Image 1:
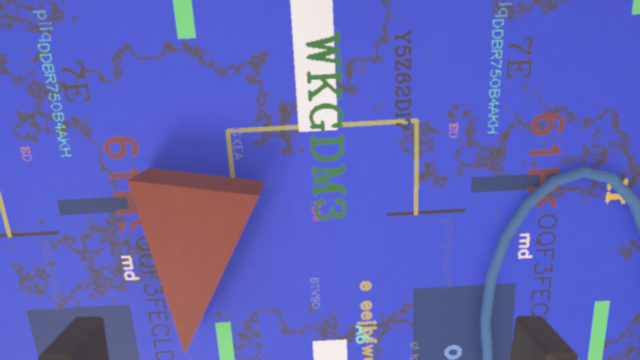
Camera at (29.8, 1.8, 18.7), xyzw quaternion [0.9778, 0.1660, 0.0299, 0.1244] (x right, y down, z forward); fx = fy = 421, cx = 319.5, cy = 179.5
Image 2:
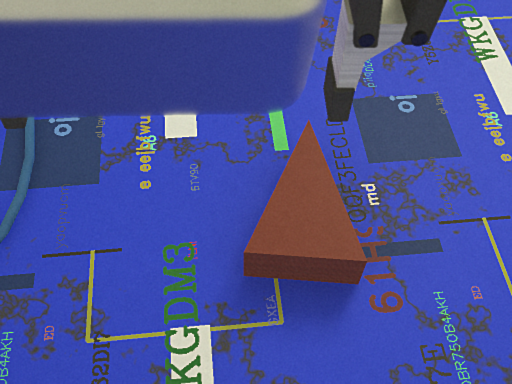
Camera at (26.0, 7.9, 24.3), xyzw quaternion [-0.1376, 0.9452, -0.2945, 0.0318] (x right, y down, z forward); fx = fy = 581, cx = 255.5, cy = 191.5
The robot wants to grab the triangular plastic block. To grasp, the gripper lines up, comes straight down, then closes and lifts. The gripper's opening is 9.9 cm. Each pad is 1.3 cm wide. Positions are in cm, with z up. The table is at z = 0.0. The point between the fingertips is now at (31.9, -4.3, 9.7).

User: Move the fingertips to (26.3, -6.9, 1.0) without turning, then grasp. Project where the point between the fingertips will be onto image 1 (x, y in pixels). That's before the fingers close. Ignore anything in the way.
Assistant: (174, 234)

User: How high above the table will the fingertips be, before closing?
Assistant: 1.0 cm

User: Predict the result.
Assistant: It's held firmly, and lifts cleanly.
